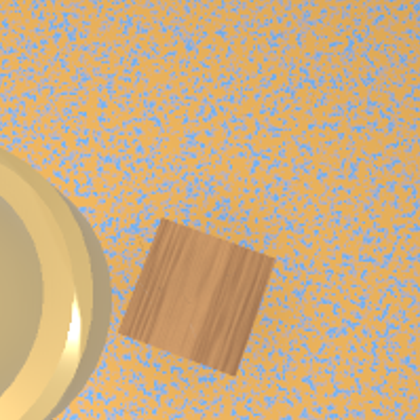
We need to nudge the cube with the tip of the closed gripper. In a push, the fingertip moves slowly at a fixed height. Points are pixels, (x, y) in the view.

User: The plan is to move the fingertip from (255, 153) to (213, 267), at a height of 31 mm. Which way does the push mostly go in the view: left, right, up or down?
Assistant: down

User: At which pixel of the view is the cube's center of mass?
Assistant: (198, 297)

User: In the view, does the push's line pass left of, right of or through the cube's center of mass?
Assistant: Through it

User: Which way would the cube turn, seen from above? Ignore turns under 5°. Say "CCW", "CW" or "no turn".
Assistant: no turn
